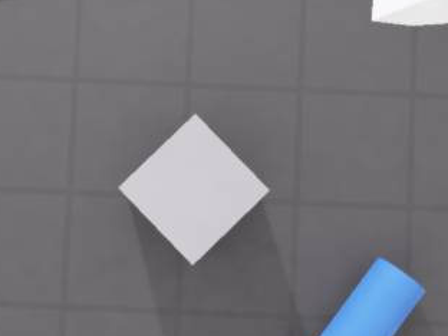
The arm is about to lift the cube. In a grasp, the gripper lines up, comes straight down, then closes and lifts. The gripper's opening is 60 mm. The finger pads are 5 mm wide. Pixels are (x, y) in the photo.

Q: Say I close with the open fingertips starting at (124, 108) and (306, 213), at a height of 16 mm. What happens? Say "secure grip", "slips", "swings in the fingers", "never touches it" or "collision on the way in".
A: secure grip
